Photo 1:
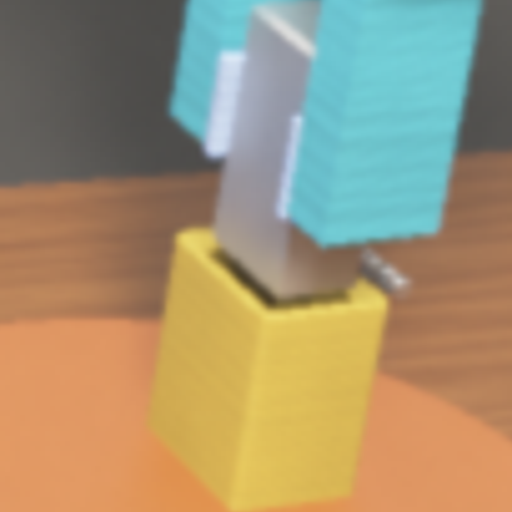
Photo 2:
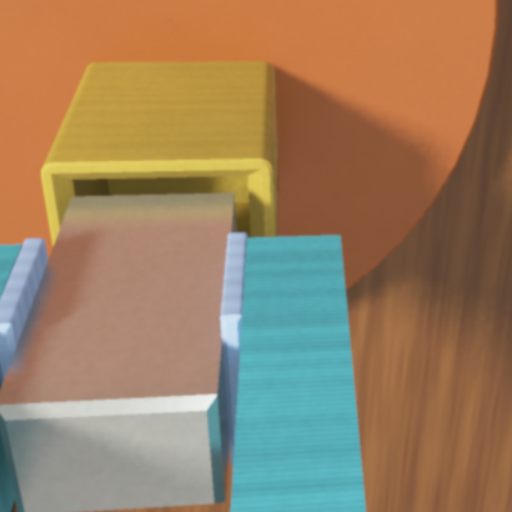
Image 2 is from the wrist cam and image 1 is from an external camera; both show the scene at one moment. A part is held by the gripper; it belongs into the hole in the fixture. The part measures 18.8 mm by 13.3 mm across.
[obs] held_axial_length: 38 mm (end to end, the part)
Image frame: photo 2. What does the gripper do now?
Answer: It's lined up and straight, so slide it straight in.

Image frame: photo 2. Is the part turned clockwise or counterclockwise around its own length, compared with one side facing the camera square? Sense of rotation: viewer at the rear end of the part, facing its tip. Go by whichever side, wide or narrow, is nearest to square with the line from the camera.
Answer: Counterclockwise
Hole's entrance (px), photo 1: x=281, y=266
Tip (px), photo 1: x=282, y=267
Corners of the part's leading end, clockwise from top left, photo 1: x=219, y=245, x=286, y=237, x=346, y=291, x=279, y=299
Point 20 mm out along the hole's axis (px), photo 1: x=303, y=140
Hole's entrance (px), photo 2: x=164, y=238
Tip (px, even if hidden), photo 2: x=159, y=238
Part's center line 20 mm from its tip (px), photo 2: x=139, y=339
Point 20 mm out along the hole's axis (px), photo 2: x=145, y=339
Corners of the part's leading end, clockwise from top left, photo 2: x=82, y=199, x=227, y=196, x=232, y=274, x=93, y=279
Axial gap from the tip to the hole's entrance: 0.0002 m
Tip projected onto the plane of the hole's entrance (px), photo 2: x=159, y=237
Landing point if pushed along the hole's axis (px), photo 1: x=282, y=268
